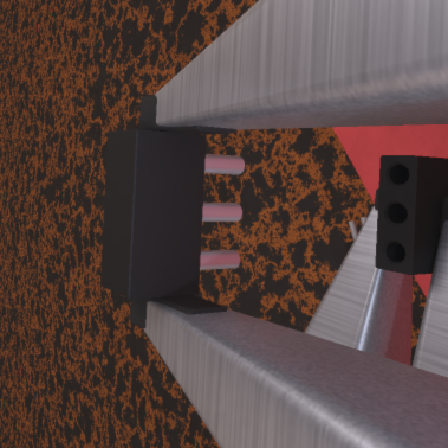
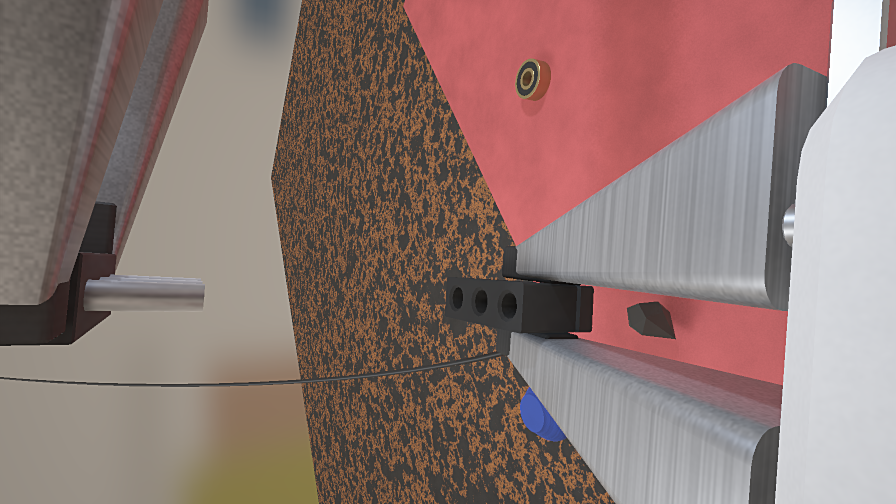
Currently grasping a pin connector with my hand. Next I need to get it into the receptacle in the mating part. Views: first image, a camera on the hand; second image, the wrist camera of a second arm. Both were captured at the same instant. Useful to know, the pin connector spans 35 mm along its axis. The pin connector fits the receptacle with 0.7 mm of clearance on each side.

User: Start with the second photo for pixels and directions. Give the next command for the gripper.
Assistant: It's lined up and straight, so guide it straight in.
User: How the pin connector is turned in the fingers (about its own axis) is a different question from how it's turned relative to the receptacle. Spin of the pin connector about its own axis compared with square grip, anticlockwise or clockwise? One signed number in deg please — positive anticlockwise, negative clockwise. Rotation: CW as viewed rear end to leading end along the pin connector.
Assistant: 0.0
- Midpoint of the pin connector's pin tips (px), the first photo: (235, 212)
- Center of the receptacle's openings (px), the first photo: (395, 213)
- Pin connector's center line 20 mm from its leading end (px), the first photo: (172, 211)
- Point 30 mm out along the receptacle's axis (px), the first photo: (328, 212)
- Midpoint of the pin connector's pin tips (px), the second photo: (201, 293)
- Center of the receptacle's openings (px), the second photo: (479, 301)
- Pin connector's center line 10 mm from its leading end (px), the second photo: (139, 291)
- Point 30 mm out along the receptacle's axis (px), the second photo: (371, 298)
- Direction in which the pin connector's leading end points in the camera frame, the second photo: [0.87, 0.08, 0.49]
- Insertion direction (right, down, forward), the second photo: [0.87, 0.08, 0.49]
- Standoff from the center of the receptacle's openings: 64.6 mm
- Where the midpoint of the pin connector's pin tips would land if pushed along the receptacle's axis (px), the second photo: (479, 301)
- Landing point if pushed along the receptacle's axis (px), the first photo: (395, 213)
